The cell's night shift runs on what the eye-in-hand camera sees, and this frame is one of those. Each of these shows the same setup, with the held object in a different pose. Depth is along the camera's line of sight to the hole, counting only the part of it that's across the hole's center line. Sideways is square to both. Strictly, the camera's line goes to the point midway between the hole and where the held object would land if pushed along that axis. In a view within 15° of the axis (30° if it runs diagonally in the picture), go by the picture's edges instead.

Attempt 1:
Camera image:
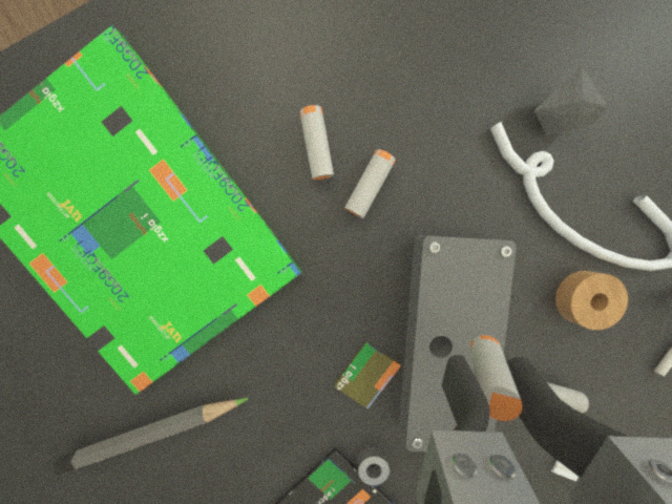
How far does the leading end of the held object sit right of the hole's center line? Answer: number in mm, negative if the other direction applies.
6.5
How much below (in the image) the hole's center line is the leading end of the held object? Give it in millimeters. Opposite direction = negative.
-12.2
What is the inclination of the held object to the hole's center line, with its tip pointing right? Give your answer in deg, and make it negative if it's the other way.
21
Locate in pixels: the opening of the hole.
(440, 347)
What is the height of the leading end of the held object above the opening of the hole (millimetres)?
29.6

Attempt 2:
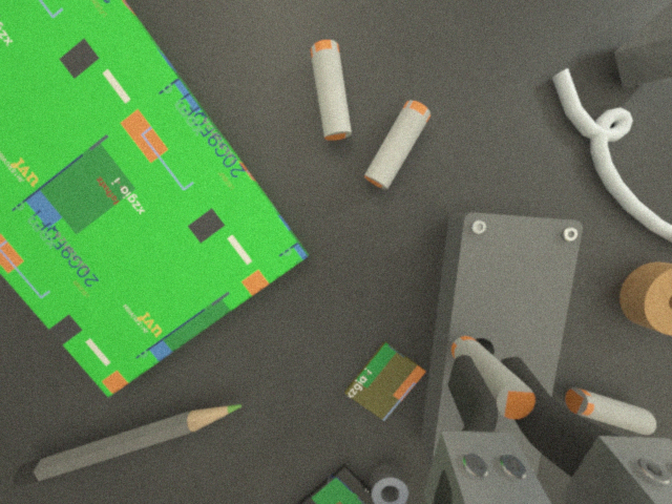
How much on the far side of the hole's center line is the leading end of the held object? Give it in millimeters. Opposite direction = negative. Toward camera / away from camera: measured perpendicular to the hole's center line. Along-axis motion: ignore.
-5.9
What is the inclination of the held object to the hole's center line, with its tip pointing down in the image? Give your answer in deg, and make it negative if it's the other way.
0
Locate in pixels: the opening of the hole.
(479, 351)
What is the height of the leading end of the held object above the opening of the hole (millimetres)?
0.9

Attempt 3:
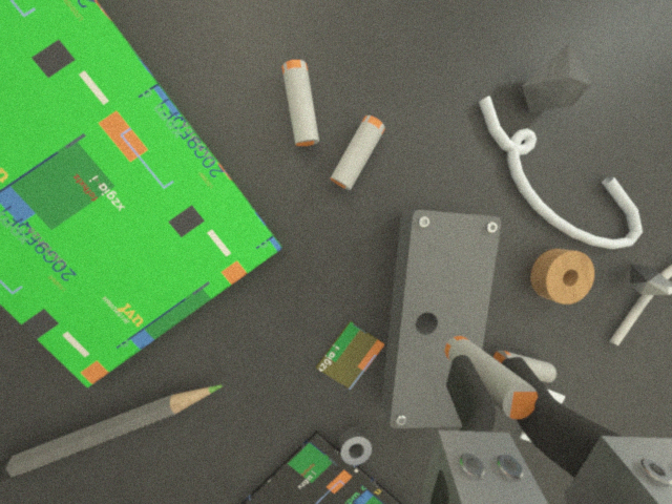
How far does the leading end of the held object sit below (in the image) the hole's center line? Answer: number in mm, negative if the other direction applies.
-0.2
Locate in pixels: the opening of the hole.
(426, 323)
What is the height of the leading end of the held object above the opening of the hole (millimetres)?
28.4

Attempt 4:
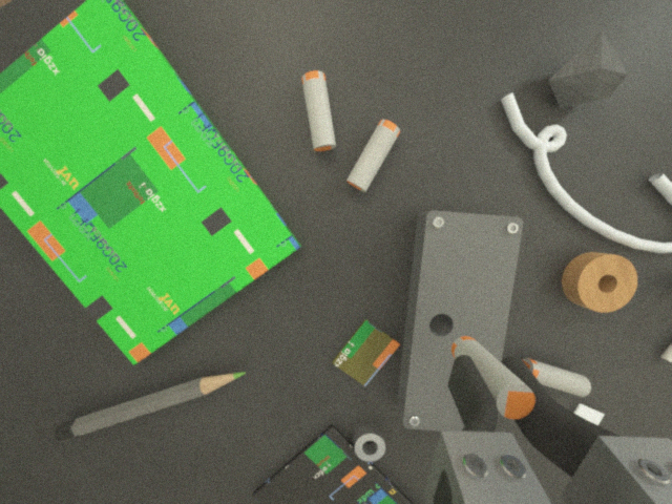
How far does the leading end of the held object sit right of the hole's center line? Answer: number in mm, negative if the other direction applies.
0.0
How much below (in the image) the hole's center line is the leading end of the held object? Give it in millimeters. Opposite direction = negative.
0.0
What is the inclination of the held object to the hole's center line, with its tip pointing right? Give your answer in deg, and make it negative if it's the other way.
0
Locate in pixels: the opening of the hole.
(441, 325)
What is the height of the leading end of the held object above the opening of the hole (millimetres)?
26.8
